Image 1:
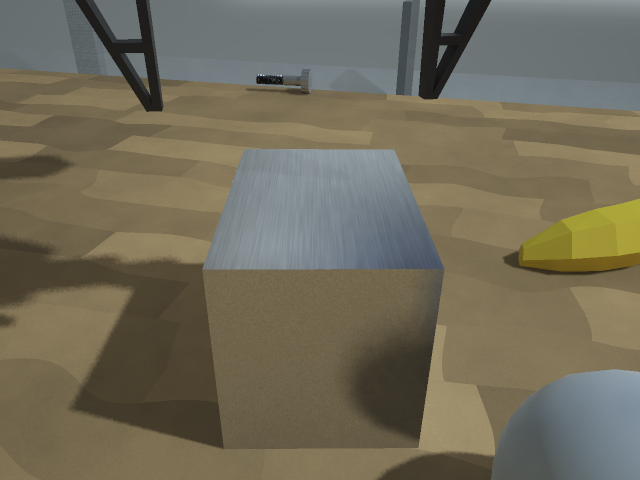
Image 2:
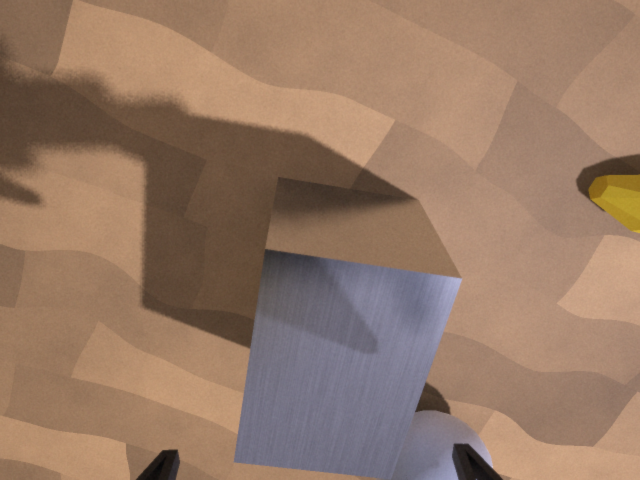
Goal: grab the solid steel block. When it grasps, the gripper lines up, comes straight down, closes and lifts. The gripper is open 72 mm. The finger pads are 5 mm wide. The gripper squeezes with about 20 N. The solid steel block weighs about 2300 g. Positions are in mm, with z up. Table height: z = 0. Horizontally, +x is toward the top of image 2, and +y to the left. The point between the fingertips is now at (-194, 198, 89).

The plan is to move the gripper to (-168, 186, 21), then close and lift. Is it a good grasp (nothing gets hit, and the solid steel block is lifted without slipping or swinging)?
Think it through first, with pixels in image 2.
Open fingertips: (246, 250) and (442, 247)
Their height above the table: 21 mm
Way in: clear.
The fingers overlap it by 40 mm from their tips.
Width at the pads: 58 mm
Once gripped, the pads press on it about 10° from head-on.
Weight: about 2300 g
Center of mass: (332, 322), 26 mm horizontally from the middle of where it's gripped
That's more twist than the pads can resist.
Answer: No.

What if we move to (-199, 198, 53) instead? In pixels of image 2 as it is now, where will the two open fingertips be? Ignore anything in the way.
(207, 374) and (422, 370)

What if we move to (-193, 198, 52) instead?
(205, 359) and (423, 355)
